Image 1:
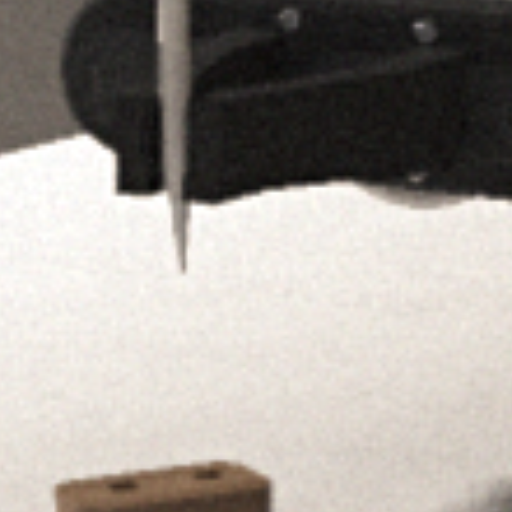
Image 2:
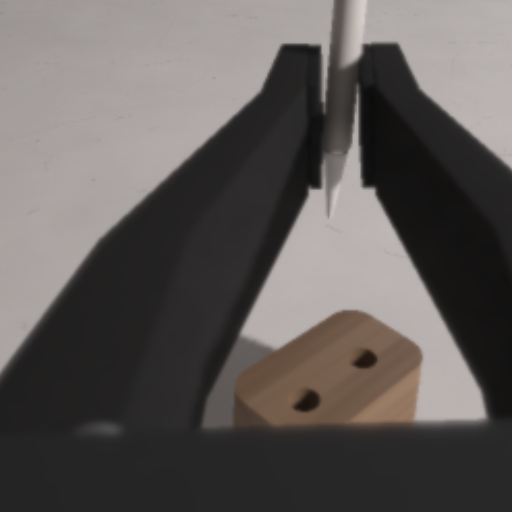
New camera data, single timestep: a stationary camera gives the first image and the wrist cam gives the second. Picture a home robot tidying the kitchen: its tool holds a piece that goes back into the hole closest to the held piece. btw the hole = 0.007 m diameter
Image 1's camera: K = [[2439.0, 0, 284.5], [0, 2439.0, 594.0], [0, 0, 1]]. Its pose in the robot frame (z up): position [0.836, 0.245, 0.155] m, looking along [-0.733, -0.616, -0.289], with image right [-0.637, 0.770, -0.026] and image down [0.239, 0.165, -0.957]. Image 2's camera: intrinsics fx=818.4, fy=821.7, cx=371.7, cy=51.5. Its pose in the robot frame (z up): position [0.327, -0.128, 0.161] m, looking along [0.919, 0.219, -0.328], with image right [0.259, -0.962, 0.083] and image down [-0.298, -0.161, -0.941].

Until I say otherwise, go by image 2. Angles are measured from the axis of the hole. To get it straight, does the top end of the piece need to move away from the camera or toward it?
Away
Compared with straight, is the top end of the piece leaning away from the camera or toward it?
Toward
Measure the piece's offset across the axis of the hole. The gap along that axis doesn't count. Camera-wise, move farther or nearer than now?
Nearer
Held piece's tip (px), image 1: (182, 273)
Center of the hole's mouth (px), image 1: (209, 475)
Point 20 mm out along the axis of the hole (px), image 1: (205, 381)
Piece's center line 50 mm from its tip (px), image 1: (173, 22)
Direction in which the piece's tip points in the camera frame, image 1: [0.02, 0.97, 0.24]
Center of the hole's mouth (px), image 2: (304, 399)
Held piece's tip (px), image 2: (329, 216)
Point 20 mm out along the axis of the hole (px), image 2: (309, 322)
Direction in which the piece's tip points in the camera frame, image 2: [-0.10, 0.92, 0.37]
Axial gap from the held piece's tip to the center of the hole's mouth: 43.1 mm
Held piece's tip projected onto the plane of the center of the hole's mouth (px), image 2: (316, 387)
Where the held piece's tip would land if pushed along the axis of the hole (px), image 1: (190, 478)
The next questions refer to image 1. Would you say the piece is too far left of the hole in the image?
Yes
